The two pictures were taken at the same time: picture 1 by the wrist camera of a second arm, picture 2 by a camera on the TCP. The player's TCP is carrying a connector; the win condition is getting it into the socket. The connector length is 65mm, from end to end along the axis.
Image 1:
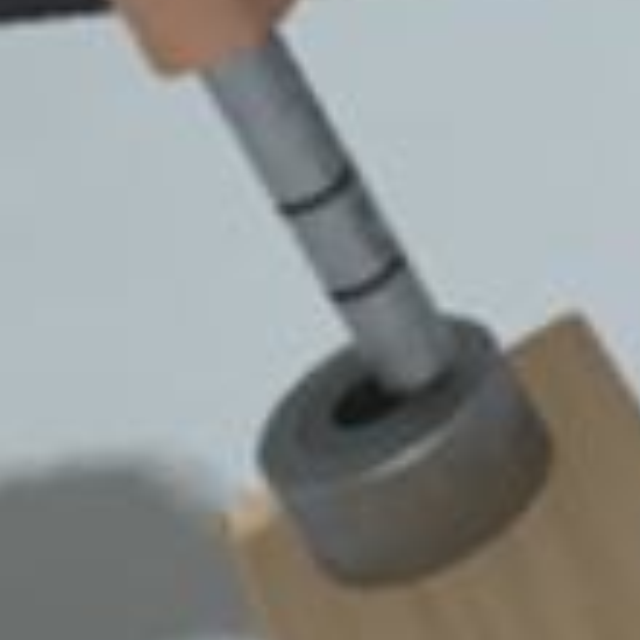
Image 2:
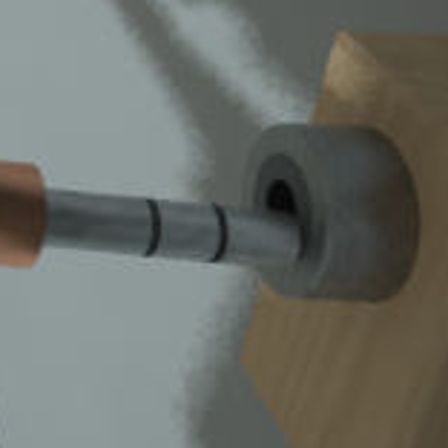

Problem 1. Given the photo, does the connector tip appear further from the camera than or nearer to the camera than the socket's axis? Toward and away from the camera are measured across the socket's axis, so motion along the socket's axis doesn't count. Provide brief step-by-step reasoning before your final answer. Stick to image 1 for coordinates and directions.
Image 1: tip at (425, 375), socket at (373, 398)
Image 2: tip at (292, 241), socket at (280, 209)
Let g be the gap along the axis, d the offset away from image 1's camera, and s the offset to the right in image 1
s ≈ 4.1 mm
In image 1 it looks -0.4 mm out along the axis: 0.88 g + 0.48 d = -0.4
In image 2 it looks 3.4 mm across the axis (down is positive): -0.84 d + 0.54 s = 3.4
Solving: g = 0.3 mm, d = -1.4 mm
So: Nearer
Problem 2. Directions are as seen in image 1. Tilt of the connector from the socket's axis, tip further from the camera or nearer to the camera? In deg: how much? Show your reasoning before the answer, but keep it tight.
If it were straight, the connector would be seen about 61° from end-on
It's seen about 65° from end-on
Its rear end leans 65 - 61 = 4° further from the camera, so its tip points nearer to the camera
So: 4° nearer
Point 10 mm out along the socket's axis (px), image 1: (309, 292)
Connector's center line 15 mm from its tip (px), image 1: (327, 206)
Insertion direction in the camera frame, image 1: [0.42, 0.73, 0.54]
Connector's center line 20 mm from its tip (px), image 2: (117, 224)
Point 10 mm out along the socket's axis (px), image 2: (194, 205)
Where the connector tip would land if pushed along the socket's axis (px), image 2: (294, 241)
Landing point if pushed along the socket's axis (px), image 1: (427, 378)
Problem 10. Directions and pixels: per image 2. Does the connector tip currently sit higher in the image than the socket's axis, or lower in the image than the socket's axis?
Lower
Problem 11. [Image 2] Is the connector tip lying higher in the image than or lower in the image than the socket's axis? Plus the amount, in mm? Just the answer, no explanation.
3.4 mm lower
